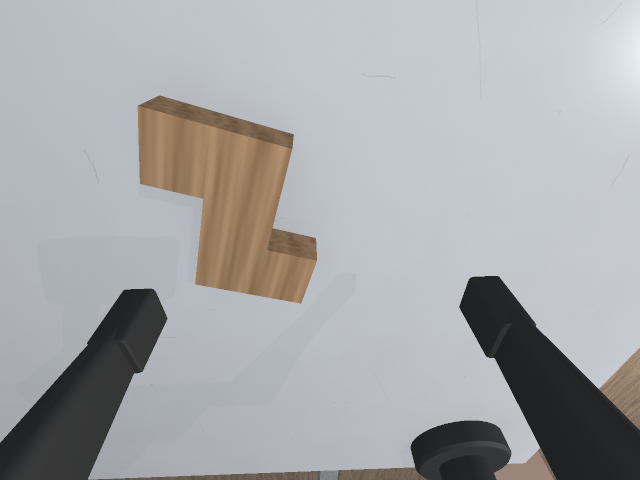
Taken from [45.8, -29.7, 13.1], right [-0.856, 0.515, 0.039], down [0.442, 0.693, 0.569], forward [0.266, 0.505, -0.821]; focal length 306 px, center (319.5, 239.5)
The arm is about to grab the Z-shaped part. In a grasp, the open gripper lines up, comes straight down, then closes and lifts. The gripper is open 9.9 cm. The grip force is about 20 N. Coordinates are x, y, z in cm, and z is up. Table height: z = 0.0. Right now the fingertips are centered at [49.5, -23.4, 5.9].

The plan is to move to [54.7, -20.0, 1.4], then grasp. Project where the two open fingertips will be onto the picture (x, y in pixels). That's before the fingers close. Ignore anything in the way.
[172, 315] and [352, 308]

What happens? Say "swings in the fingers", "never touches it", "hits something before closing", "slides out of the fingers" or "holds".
never touches it
